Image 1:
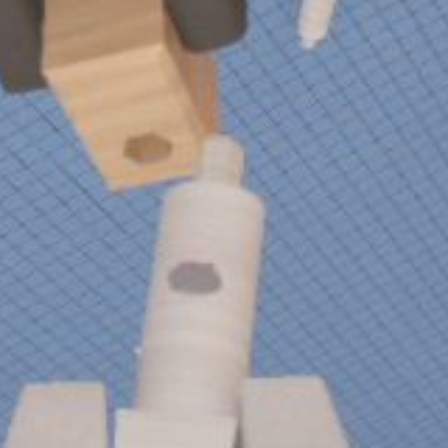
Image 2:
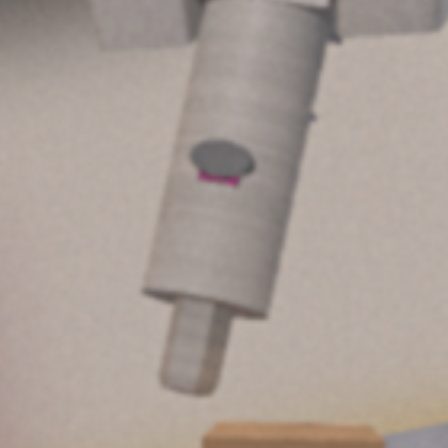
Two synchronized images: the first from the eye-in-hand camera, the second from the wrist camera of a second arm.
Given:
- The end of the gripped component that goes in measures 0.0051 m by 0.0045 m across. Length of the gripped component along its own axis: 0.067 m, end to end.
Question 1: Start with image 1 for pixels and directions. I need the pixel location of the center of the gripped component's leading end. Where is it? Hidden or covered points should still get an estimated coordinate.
[221, 145]
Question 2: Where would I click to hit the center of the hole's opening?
[147, 149]
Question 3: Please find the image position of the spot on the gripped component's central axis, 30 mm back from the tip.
[186, 412]
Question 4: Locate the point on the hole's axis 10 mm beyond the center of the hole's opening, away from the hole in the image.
[149, 224]
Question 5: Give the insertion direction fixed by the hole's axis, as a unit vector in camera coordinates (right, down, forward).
[0.00, -0.71, 0.71]
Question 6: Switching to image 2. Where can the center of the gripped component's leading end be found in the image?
[185, 392]
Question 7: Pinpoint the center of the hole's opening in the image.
[290, 422]
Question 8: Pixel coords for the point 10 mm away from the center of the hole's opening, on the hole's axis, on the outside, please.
[292, 300]
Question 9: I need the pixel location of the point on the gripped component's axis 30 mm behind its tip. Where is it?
[262, 42]
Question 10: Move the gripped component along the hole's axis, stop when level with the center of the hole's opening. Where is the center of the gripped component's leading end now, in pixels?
[184, 419]
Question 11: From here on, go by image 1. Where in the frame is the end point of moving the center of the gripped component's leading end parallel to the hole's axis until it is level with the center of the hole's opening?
[220, 128]
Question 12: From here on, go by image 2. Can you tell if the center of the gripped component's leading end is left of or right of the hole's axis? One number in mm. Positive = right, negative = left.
-8.6
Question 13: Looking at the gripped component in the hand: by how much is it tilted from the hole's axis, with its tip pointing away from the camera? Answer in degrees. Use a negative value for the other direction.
-4
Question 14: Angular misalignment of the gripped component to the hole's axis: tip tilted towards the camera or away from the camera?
Towards
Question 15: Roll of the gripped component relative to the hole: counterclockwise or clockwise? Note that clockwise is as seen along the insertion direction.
Clockwise
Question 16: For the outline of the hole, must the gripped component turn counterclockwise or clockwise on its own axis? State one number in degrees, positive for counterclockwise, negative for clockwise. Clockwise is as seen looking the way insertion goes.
+10
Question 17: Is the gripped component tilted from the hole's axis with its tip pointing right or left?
Left
